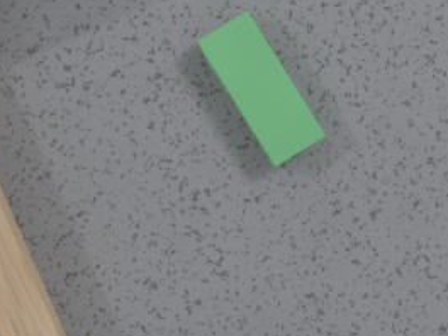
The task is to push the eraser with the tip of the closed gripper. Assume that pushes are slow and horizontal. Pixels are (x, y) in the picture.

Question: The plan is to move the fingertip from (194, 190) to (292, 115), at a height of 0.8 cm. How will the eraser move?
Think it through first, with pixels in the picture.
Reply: In the picture, it goes mostly right.
The center of mass is at (260, 88).
The push's line passes below the center of mass.
Pushing right, below the center of mass, turns it counterclockwise.
Answer: It slides, and turns counterclockwise by about 40° (seen from above).
